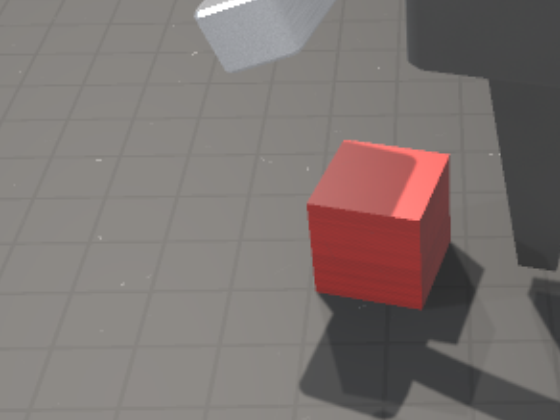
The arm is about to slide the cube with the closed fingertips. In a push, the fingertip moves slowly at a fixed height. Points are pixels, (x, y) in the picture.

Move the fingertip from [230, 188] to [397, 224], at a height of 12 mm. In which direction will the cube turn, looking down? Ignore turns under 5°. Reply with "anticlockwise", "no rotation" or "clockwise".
clockwise
